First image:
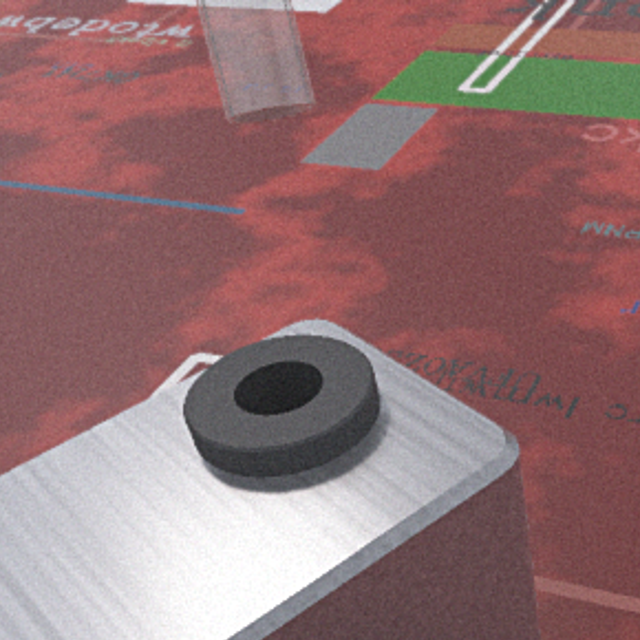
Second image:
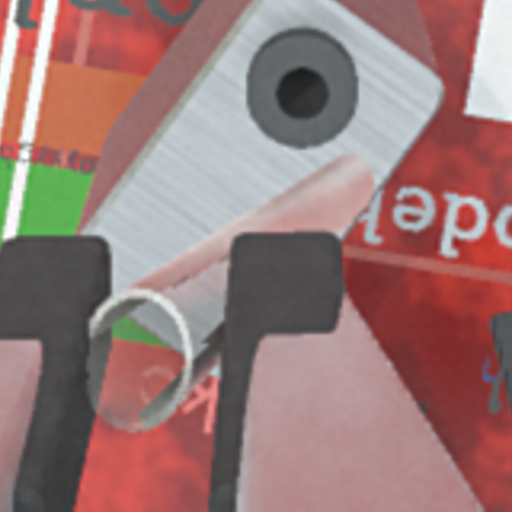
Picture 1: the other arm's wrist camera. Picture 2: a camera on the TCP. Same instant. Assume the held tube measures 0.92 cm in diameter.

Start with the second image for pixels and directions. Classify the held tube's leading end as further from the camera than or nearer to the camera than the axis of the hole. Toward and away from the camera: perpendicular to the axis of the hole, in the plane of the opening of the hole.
Nearer
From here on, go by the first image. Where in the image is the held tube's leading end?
(272, 113)
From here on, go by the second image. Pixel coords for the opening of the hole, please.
(302, 93)
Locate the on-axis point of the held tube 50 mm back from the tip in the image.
(296, 226)
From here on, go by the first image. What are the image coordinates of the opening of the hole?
(278, 387)
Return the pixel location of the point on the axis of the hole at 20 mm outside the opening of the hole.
(233, 246)
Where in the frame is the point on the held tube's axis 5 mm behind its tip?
(259, 61)
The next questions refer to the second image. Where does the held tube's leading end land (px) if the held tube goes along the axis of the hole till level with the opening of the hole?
(339, 84)
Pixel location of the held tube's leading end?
(349, 183)
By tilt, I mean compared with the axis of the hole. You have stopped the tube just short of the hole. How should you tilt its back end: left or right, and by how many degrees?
Right, 10°
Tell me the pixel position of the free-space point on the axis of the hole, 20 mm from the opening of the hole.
(303, 147)
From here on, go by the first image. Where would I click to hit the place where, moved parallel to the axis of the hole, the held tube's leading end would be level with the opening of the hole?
(342, 381)
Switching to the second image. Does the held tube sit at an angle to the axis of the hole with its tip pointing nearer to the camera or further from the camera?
Further
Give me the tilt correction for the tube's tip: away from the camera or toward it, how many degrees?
Toward the camera, 27°
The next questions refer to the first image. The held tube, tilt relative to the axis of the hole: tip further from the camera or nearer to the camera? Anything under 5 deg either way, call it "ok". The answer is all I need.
Nearer
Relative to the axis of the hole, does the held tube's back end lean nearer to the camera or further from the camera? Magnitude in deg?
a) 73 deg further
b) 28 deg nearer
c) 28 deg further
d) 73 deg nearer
c
